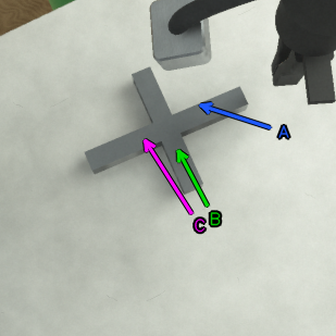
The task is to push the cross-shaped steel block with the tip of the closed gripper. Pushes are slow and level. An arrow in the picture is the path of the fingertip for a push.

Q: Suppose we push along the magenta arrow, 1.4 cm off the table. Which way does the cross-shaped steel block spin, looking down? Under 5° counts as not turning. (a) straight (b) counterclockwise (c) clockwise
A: c
